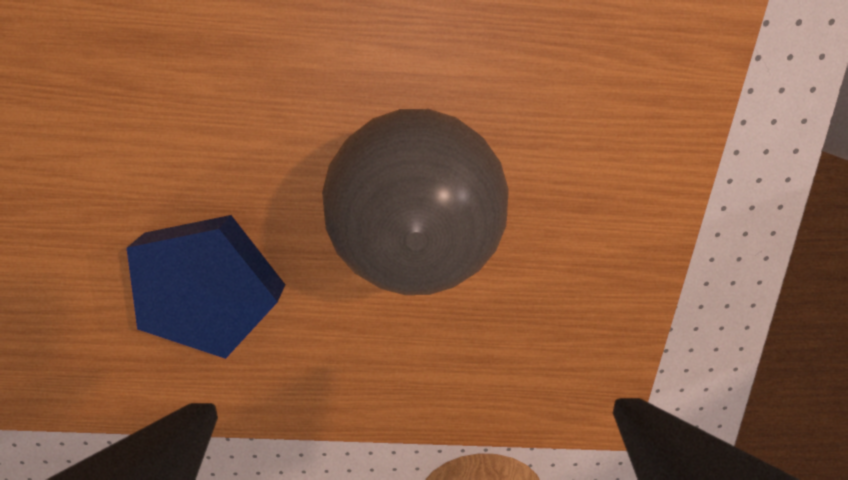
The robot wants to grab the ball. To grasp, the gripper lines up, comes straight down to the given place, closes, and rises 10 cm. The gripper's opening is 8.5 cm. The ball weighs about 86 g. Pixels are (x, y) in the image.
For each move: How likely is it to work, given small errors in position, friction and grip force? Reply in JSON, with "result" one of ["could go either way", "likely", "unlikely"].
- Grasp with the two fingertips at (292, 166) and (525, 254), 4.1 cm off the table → {"result": "likely"}
